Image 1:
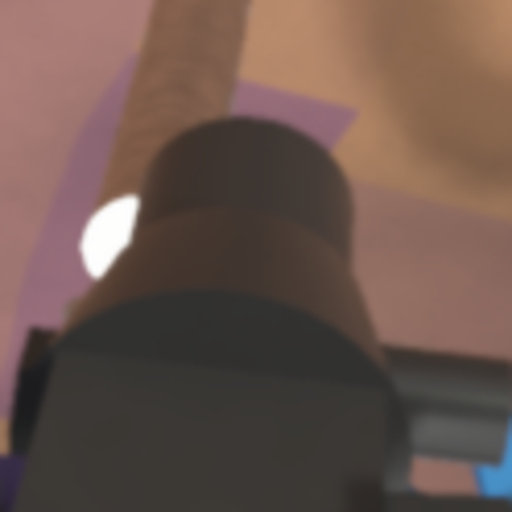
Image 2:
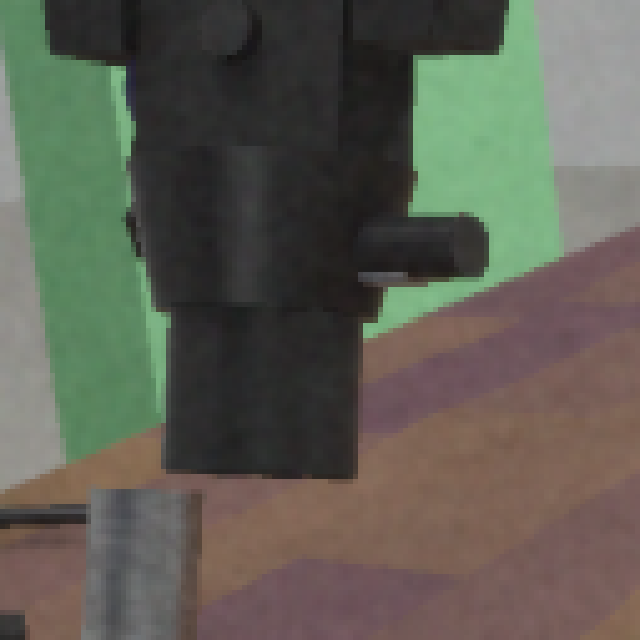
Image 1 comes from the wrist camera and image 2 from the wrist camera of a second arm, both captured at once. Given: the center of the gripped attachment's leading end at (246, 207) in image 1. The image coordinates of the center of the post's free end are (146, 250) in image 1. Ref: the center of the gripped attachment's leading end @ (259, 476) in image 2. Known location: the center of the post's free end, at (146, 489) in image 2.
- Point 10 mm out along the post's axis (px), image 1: (125, 343)
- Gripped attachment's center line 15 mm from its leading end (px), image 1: (225, 352)
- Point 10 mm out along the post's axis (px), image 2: (152, 358)
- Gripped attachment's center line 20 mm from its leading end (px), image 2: (269, 217)
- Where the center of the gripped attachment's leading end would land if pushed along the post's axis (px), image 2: (258, 494)
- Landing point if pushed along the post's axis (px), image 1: (247, 195)
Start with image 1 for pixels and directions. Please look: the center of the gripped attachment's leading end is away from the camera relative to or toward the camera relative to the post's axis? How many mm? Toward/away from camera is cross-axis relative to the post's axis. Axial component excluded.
6.0 mm toward
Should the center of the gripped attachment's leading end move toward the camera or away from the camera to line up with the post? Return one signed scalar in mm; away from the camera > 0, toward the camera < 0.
6.0
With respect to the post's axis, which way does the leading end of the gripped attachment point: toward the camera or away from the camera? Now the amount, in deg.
0 deg
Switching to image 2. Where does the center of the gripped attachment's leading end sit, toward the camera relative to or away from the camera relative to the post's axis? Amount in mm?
1.3 mm away
